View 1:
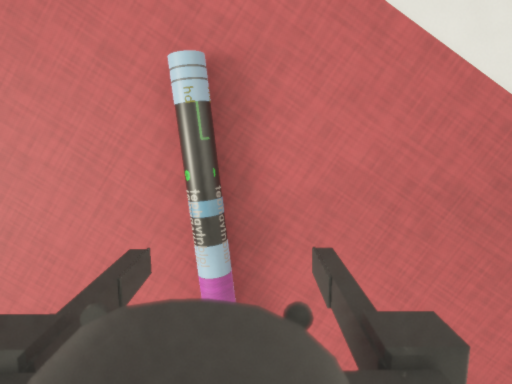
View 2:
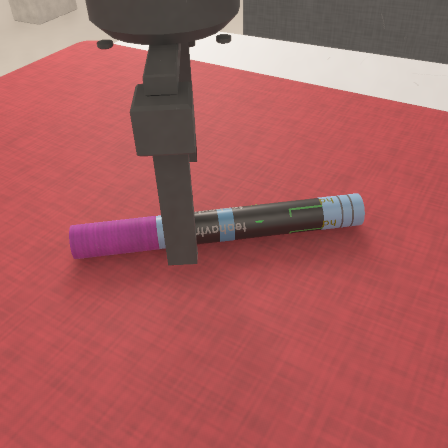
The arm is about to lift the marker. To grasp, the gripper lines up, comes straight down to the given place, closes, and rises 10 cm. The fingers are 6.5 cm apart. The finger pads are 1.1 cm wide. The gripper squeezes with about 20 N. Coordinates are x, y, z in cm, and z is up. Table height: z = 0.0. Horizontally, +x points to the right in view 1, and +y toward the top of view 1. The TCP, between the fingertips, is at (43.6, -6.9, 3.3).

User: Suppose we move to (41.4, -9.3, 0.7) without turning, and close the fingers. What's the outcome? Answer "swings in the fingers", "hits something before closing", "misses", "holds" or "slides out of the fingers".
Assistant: holds

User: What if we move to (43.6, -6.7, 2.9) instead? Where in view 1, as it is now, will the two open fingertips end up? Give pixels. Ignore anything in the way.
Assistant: (153, 251) and (310, 250)
